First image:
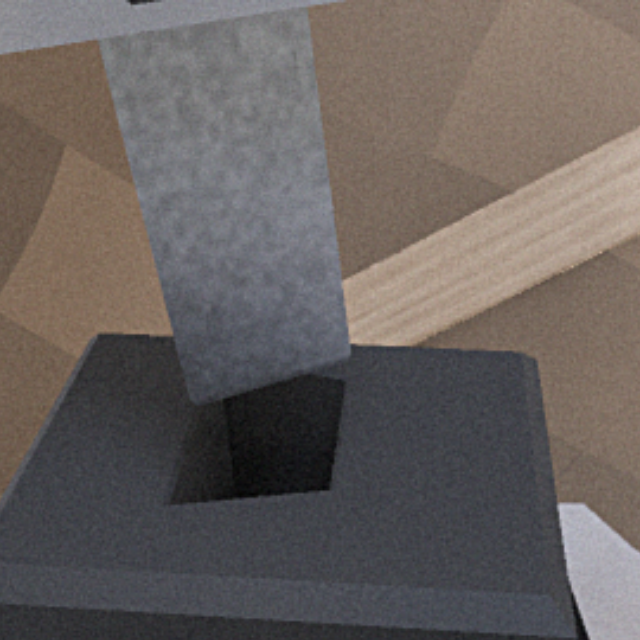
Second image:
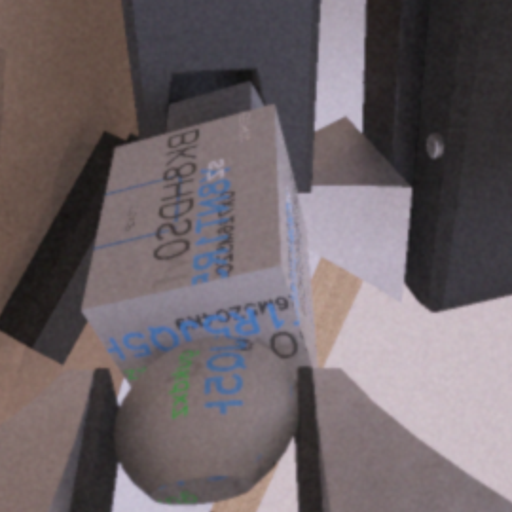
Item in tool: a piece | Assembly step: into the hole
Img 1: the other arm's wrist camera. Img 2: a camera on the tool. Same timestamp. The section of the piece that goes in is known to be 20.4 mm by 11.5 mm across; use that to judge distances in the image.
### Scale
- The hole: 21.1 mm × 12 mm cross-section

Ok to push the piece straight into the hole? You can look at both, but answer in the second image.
No. Tilt the piece's tail end 8.5 degrees to the right and 6.3 degrees toward the viewer, pivoting on its tip. Twist it 15.2 degrees clockwise, as seen from its tail end. Then push it straight in.
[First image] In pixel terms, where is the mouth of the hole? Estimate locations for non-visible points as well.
(266, 424)
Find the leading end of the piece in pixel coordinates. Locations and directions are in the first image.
(262, 338)
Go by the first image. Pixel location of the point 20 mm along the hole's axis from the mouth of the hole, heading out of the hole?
(247, 177)
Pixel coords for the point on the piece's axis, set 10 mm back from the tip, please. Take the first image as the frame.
(236, 202)
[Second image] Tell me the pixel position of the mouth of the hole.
(215, 106)
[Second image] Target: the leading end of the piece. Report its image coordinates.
(219, 121)
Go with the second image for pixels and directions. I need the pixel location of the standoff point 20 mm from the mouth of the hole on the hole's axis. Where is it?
(226, 149)
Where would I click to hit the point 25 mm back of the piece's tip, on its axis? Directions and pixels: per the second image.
(215, 203)
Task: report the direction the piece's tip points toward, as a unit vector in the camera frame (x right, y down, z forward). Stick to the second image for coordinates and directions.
[0.00, -0.80, 0.60]
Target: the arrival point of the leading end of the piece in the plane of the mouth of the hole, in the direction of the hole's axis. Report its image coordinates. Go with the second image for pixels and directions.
(215, 105)
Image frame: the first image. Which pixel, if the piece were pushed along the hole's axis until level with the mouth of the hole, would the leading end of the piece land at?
(268, 424)
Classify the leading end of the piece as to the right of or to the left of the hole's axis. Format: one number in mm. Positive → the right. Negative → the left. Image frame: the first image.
0.2
